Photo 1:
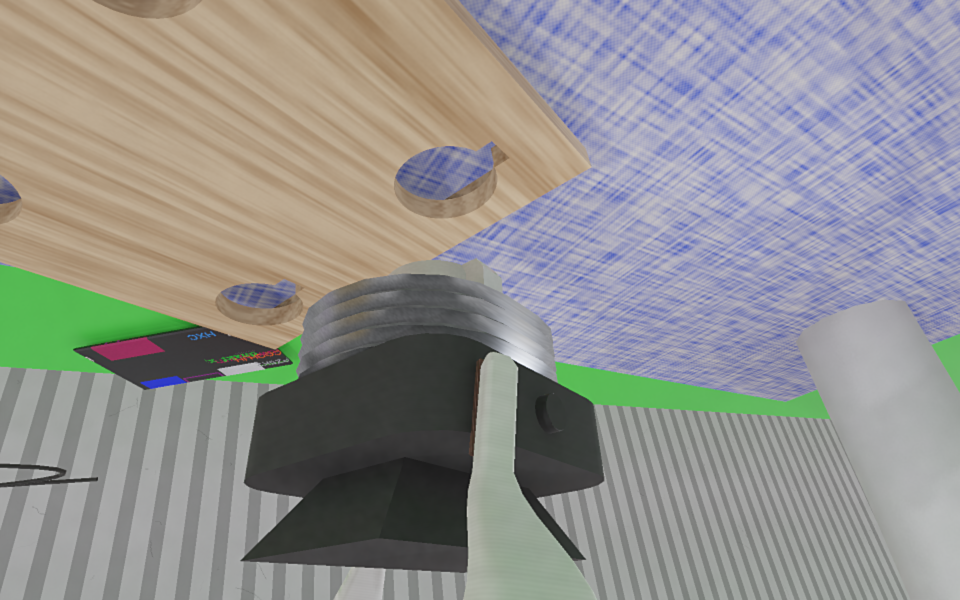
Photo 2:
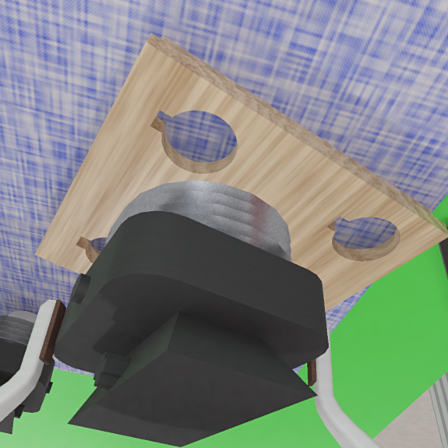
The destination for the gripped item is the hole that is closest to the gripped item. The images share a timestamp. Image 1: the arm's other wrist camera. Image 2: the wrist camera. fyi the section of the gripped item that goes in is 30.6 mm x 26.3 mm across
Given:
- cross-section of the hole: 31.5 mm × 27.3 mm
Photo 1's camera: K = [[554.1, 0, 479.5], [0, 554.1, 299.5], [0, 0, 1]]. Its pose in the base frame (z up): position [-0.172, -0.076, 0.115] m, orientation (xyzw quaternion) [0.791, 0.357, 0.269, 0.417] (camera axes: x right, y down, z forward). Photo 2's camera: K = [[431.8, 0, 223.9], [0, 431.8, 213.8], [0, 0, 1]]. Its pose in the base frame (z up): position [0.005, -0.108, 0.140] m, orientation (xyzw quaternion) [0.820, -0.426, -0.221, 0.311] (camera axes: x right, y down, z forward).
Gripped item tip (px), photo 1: (433, 287)
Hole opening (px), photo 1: (446, 185)
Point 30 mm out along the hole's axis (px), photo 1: (458, 280)
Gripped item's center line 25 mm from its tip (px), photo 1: (433, 385)
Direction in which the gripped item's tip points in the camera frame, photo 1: [-0.04, -0.86, 0.50]
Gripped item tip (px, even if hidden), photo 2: (200, 212)
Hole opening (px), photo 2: (199, 144)
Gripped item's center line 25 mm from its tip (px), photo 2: (191, 280)
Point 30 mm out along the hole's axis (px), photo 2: (185, 201)
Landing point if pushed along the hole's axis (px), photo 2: (211, 155)
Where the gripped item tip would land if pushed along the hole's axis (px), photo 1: (423, 193)

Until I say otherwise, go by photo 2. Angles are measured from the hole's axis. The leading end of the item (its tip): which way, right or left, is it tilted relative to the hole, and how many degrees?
Left, 3°

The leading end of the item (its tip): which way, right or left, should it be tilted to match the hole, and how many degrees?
Right, 3°

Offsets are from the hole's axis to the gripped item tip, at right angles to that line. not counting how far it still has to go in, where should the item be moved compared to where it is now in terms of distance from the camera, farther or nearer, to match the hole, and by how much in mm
nearer, 3.9 mm

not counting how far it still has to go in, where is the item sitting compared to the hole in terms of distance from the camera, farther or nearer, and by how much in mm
farther, 3.9 mm

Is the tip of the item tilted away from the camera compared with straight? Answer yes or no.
no

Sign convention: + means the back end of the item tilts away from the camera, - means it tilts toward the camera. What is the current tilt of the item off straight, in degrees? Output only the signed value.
+4

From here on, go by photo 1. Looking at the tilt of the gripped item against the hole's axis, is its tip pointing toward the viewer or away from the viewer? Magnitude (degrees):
0°
